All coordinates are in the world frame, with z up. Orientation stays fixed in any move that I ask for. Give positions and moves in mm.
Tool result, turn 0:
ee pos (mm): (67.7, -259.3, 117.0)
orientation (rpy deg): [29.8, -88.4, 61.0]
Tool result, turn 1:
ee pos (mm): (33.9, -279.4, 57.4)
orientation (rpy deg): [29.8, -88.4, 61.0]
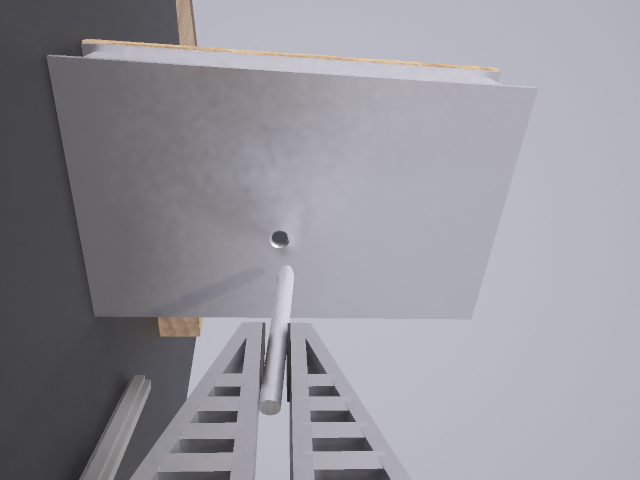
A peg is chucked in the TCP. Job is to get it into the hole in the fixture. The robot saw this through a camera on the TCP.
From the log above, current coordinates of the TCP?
(33.9, -279.4, 57.4)

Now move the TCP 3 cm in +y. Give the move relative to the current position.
(0.0, 30.0, 0.0)
